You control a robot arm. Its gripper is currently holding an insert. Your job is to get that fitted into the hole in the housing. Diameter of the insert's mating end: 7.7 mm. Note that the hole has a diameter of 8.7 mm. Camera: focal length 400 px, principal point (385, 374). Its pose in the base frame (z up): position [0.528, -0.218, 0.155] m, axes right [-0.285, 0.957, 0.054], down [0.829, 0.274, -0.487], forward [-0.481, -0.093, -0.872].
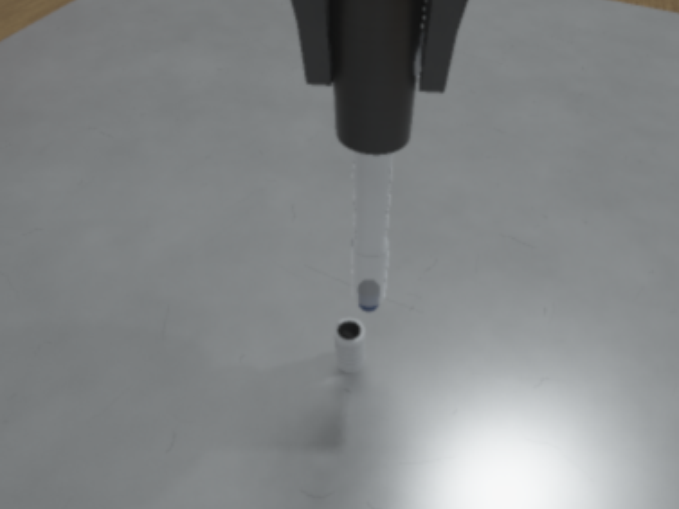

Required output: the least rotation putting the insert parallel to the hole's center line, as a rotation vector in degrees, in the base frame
[0, 0, 0]
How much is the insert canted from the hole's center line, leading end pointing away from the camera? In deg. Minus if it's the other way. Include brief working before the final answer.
Leading end at (368, 304)
50 mm back along its center line: (372, 179)
If it were straight, that would be at (372, 179)
The difference has a component of 0.0 px further from the camera
At about 2.49 px/mm, that's 0.0 / 2.49 = 0.0 mm
Its tail end leans asin(0.0 / 50) = 0° that way
Final answer: 0
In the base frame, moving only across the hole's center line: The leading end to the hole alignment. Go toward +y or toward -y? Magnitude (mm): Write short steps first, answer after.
Move to the right ≈ -7.4 mm, along [-0.32, 0.95, 0.00]
Move further from the camera ≈ -0.2 mm, along [-0.95, -0.32, 0.00]
y: -7.4 × 0.95 + -0.2 × -0.32 = -7.0 mm
Final answer: -y, 7.0 mm
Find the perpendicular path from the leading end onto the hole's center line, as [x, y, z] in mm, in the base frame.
[2.6, -6.9, 0.0]
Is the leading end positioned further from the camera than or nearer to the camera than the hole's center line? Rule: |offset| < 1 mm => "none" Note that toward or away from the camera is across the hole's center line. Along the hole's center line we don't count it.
none
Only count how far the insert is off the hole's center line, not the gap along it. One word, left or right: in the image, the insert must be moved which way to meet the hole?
left
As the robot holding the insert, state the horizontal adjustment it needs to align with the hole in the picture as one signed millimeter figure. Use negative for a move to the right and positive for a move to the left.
+7.4 mm
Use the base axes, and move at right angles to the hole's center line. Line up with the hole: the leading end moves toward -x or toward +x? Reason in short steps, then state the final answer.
Move to the right ≈ -7.4 mm, along [-0.32, 0.95, 0.00]
Move further from the camera ≈ -0.2 mm, along [-0.95, -0.32, 0.00]
x: -7.4 × -0.32 + -0.2 × -0.95 = 2.6 mm
Final answer: +x
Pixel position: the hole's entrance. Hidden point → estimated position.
(349, 330)
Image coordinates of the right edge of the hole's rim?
(360, 330)
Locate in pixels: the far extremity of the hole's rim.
(349, 321)
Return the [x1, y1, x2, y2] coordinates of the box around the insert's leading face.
[358, 295, 379, 312]
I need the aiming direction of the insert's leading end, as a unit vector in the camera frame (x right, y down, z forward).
[-0.05, 0.49, 0.87]
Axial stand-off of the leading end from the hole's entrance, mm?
16.1 mm
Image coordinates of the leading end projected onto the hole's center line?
(348, 304)
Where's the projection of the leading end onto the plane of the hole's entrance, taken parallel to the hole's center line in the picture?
(367, 329)
